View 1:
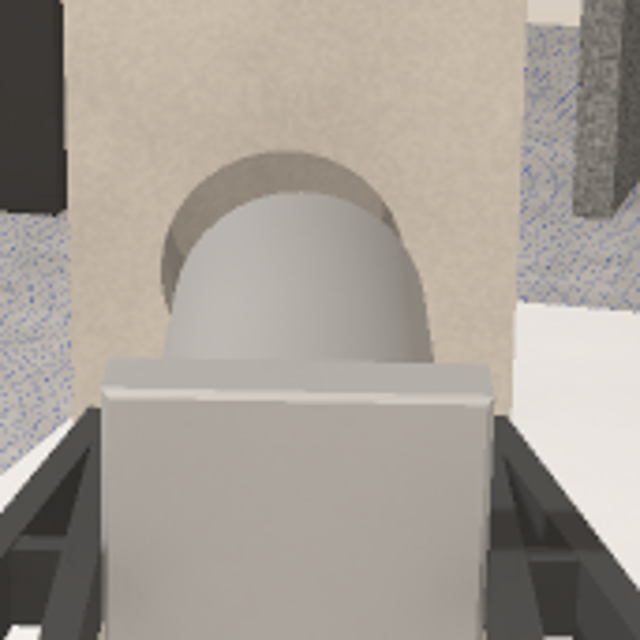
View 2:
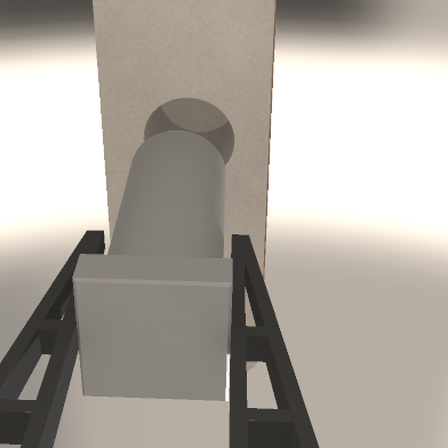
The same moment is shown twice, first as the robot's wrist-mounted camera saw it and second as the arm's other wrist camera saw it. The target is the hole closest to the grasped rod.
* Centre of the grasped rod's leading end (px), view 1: (299, 314)
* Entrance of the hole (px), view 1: (283, 271)
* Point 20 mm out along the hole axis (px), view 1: (290, 331)
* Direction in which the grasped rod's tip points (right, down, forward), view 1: [0.02, -0.35, 0.94]
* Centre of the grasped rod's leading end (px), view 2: (178, 173)
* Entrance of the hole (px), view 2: (188, 139)
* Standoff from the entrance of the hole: 17 mm
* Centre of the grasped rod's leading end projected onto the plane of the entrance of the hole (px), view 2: (185, 141)
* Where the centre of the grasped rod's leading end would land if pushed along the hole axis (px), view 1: (293, 265)
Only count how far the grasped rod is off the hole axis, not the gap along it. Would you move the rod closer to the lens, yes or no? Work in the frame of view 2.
Yes
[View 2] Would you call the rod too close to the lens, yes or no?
No
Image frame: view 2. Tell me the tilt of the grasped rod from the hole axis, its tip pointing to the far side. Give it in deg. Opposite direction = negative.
1
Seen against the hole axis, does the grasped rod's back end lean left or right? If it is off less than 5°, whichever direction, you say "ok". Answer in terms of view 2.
ok
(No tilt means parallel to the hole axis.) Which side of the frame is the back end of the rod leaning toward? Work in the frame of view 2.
Right
